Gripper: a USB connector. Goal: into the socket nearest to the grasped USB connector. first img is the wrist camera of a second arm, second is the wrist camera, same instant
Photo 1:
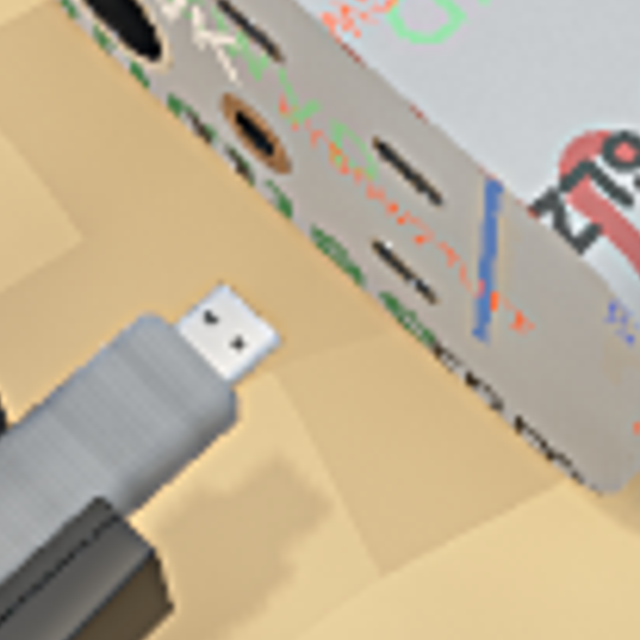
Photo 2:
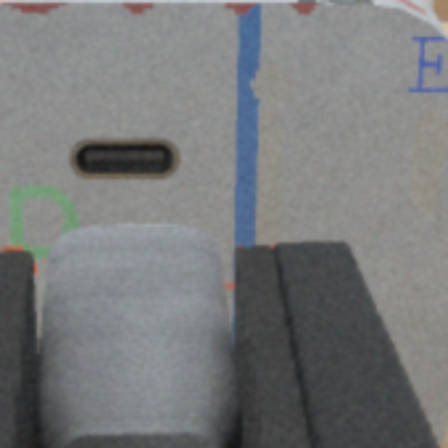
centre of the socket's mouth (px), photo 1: (408, 172)
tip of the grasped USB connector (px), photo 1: (252, 313)
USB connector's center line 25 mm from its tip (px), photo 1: (44, 495)
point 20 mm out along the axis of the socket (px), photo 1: (250, 310)
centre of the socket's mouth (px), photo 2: (124, 158)
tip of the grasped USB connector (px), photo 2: (133, 238)
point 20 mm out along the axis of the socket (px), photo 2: (126, 244)
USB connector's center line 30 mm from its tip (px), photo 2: (138, 417)
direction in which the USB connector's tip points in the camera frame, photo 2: [-0.05, -0.42, 0.91]
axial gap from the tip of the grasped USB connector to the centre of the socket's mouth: 20.3 mm
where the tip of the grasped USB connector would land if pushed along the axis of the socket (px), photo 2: (131, 152)
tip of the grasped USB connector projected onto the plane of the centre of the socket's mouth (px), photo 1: (412, 173)

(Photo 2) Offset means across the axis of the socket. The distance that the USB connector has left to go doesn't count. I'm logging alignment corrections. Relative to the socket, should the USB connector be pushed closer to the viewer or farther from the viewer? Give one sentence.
It should be pushed farther from the viewer.

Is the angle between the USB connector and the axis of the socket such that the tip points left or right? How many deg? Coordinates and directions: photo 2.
0 degrees

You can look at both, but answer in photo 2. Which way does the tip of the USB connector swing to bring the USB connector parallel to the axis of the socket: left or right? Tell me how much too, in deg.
0 degrees

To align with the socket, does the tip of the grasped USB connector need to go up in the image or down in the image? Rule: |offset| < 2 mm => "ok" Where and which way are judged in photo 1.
ok

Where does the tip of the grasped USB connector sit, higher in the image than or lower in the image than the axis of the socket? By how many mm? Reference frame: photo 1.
lower, 0.3 mm
